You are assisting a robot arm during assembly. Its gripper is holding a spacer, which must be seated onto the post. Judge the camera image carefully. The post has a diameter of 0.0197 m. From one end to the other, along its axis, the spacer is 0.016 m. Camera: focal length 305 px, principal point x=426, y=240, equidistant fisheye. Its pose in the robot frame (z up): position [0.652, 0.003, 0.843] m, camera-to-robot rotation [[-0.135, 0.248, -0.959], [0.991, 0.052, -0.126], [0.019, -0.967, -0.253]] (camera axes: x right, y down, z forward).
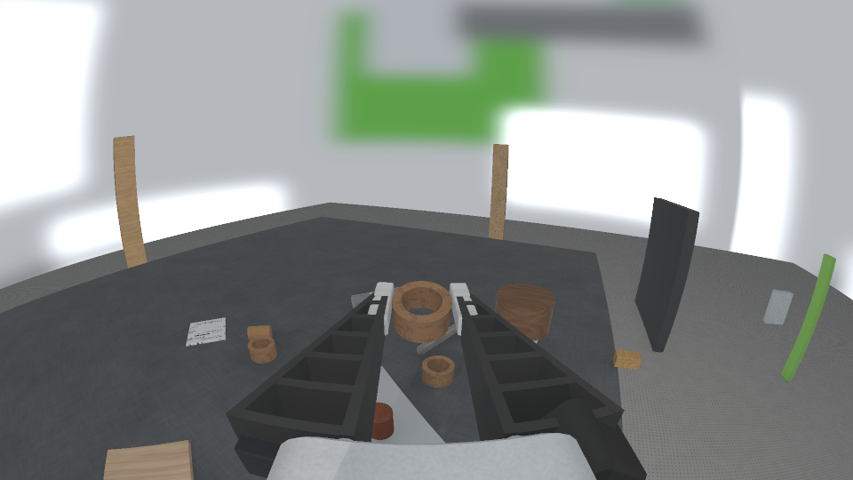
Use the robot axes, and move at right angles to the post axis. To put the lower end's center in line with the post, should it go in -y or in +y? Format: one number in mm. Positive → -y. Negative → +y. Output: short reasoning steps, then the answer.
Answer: Move right ≈ -27.8 mm, along [-0.24, 0.97, 0.00]
Move away from the camera ≈ 3.1 mm, along [-0.97, -0.24, 0.00]
y: -27.8 × 0.97 + 3.1 × -0.24 = -27.7 mm
Answer: 27.7

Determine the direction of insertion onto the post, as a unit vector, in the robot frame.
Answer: [0.00, 0.00, -1.00]

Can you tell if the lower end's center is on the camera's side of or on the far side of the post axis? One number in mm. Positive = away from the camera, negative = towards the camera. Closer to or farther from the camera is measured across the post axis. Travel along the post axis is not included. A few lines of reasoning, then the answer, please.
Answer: Lower end at x=421, y=321, post at x=377, y=410
Gap along the axis ≈ 71.3 mm
Pushed straight on, it lands at x=420, y=412
Its miss has a component of 3.3 px towards the camera
Scale that way ≈ 1.06 px/mm
Offset = 3.3 / 1.06 = 3.1 mm
Answer: -3.1

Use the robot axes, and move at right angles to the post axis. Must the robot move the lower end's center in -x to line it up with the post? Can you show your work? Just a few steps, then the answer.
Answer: Move right ≈ -27.8 mm, along [-0.24, 0.97, 0.00]
Move away from the camera ≈ 3.1 mm, along [-0.97, -0.24, 0.00]
x: -27.8 × -0.24 + 3.1 × -0.97 = 3.7 mm
Answer: No

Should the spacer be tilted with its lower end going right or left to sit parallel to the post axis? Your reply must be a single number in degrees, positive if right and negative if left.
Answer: -2

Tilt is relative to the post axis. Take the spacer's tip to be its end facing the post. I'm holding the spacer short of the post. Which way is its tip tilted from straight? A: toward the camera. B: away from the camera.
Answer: B

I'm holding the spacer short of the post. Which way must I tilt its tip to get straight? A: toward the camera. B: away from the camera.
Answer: A

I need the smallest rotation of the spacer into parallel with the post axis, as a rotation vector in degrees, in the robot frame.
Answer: [3, -18, 0]

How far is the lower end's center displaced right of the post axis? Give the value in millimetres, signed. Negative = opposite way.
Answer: 27.8

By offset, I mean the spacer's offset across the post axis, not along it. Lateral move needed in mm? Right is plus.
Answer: -27.8 mm
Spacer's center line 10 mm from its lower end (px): x=421, y=308
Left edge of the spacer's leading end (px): x=393, y=322
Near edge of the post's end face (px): x=377, y=418
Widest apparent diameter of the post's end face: 24 px
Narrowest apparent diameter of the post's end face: 16 px
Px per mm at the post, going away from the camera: 1.0
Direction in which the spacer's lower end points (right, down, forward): [-0.02, 0.84, 0.54]
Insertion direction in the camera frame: [-0.02, 0.97, 0.25]
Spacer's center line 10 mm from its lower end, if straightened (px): x=421, y=304
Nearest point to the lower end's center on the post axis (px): x=369, y=319
